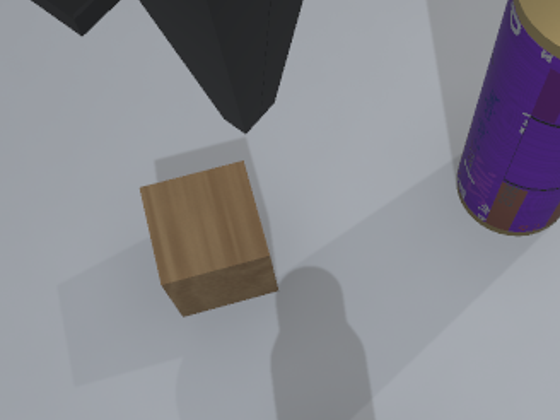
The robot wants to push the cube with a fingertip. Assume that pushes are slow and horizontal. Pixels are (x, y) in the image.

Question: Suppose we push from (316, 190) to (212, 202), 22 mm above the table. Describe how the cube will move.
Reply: It slides, and turns counterclockwise by about 40° (seen from above).
